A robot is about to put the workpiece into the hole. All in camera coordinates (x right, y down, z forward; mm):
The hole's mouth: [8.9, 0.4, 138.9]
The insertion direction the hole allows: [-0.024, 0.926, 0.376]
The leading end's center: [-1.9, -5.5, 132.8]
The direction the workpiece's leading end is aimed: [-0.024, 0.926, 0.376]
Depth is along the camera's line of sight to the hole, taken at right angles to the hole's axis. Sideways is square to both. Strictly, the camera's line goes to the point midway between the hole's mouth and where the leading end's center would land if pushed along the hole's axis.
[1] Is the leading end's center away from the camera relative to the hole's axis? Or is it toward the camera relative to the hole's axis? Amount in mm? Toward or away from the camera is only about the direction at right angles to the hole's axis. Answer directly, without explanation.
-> Toward, 3.9 mm

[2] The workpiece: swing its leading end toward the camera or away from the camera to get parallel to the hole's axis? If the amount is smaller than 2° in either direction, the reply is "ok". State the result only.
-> ok

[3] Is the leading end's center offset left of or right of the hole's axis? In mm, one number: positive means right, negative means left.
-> -10.8
